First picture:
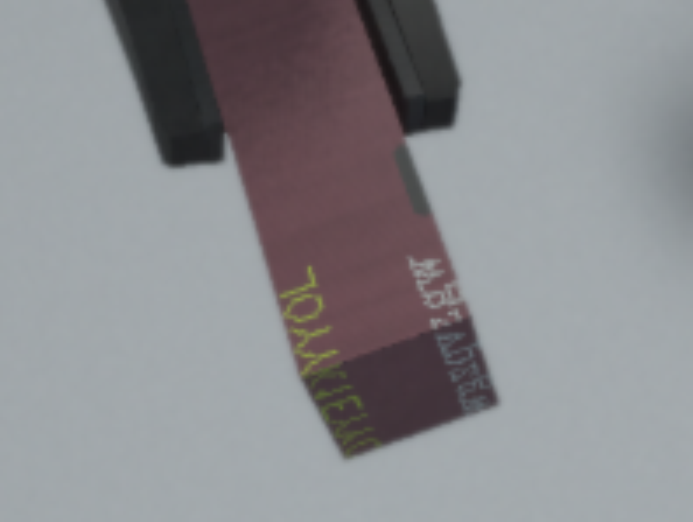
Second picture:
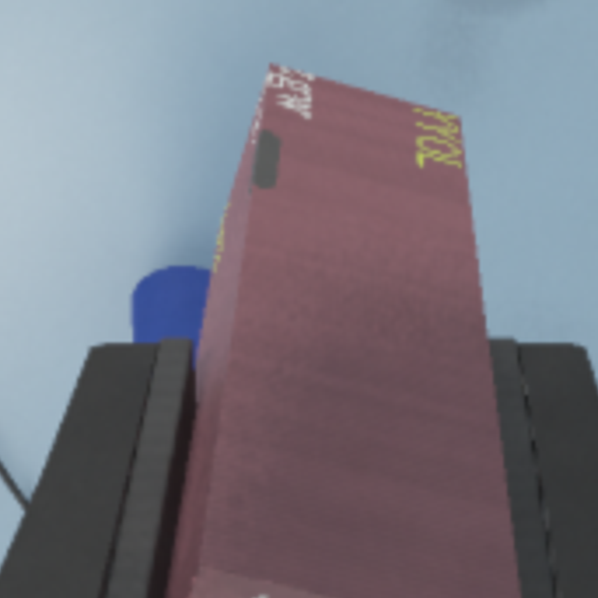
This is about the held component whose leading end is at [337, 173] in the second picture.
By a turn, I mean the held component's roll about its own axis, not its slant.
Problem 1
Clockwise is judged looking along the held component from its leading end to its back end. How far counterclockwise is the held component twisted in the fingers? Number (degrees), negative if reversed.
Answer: 17
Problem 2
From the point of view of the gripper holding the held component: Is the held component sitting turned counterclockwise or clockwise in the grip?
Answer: clockwise
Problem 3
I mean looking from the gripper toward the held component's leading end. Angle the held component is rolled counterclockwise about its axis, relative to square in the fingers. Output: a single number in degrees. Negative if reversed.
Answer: -17
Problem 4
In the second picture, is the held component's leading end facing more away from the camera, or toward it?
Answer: away
